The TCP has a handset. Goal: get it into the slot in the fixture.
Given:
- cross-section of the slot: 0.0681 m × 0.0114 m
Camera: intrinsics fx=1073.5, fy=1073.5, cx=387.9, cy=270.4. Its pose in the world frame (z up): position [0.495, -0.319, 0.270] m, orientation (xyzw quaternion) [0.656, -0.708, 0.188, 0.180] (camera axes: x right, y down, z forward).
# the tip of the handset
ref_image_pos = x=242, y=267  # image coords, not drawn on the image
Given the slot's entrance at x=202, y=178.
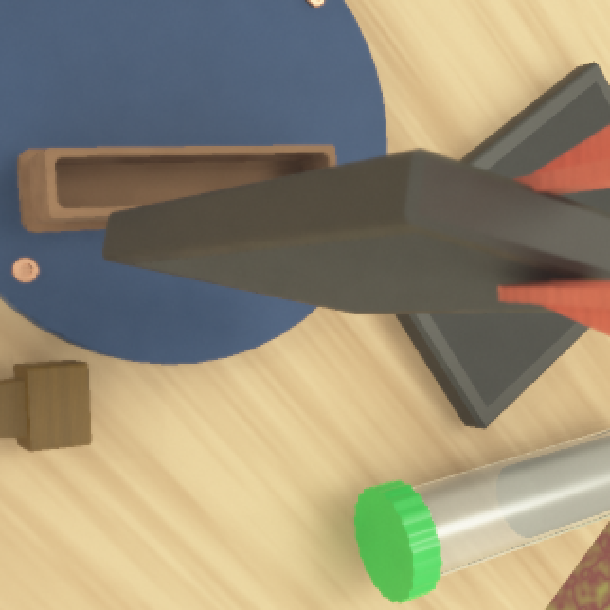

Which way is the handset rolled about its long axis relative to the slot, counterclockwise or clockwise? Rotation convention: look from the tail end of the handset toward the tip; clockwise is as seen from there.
clockwise

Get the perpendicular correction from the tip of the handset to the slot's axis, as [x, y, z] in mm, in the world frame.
[21.7, 2.3, 0.0]

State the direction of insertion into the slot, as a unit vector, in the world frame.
[0.00, 0.00, -1.00]

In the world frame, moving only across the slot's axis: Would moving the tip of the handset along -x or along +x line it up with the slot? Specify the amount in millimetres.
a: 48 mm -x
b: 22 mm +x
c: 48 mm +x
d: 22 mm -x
b

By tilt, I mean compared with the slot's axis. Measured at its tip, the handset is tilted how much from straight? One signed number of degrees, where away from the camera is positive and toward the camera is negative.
-7°

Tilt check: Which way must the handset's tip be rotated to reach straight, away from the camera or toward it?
The tip must be rotated 7° away from the camera.

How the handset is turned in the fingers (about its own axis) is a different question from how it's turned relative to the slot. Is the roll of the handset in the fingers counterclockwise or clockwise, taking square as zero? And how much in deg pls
15° clockwise
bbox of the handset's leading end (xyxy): [105, 218, 358, 309]
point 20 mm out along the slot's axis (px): x=234, y=169
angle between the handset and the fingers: 15°
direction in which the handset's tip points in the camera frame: [-0.60, 0.04, 0.80]
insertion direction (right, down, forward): [-0.50, 0.03, 0.86]
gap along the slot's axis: 15 mm
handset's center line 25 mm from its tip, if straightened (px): x=288, y=263
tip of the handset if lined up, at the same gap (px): x=225, y=172
